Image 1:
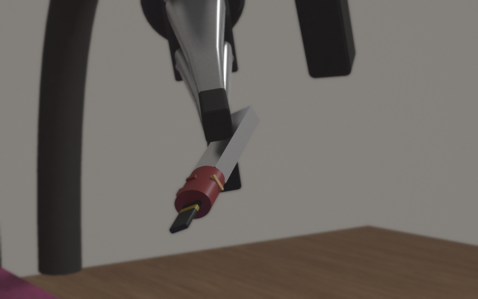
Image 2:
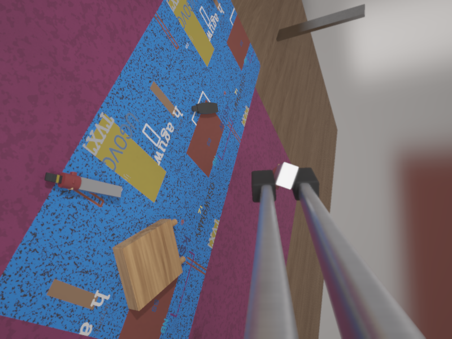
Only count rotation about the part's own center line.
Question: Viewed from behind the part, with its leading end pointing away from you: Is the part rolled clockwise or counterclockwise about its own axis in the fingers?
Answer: clockwise
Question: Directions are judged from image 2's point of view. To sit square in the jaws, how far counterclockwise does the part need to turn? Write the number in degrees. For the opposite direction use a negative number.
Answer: 23
